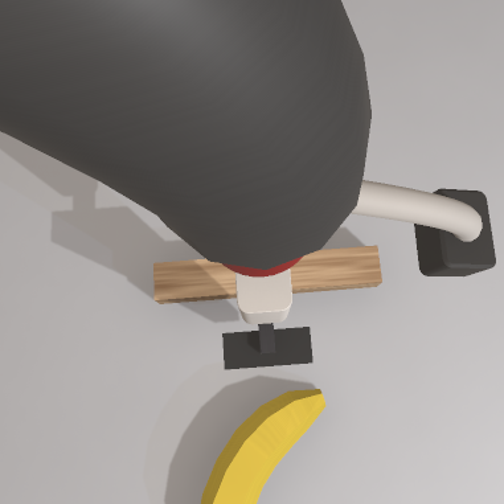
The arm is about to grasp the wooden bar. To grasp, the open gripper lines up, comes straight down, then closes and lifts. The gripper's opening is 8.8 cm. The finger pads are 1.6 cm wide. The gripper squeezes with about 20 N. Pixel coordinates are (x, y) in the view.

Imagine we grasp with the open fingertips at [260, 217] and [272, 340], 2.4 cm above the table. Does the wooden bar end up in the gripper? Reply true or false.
false
